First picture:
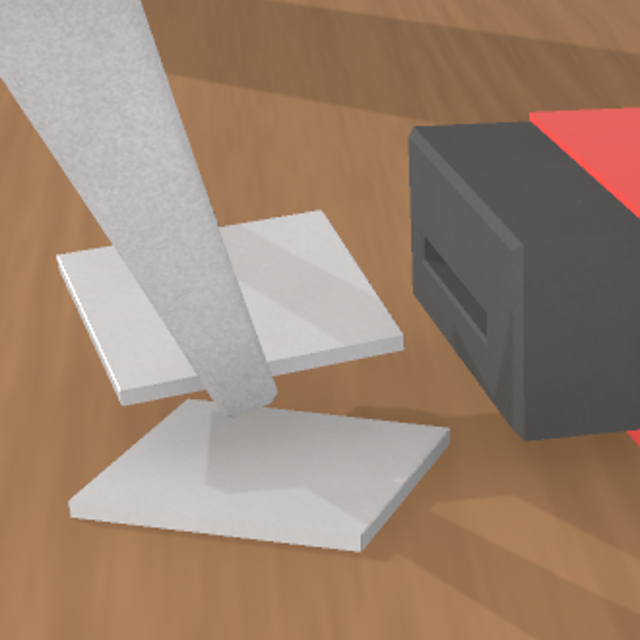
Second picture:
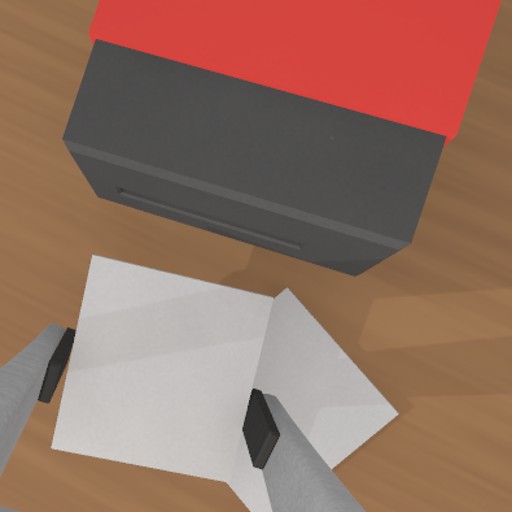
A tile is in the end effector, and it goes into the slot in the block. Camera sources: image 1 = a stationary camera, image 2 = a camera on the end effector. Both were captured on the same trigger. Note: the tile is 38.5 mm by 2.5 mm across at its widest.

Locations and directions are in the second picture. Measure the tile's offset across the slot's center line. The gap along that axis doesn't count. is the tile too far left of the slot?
yes
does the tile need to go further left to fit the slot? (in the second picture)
no
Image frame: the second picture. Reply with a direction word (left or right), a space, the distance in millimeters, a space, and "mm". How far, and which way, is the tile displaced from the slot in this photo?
left 0.9 mm
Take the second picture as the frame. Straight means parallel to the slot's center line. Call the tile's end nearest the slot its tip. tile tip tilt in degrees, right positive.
-5.7
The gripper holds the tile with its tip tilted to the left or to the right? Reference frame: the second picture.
The tip is tilted to the left.
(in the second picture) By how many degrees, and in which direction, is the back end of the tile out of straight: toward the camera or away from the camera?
4.3°, away from the camera
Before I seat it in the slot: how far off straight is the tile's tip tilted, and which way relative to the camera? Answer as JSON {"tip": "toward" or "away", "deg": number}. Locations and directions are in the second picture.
{"tip": "toward", "deg": 4.3}
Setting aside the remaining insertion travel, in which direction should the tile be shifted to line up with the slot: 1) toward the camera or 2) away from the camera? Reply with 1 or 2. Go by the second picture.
2
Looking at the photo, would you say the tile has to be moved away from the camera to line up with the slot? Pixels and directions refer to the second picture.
Yes
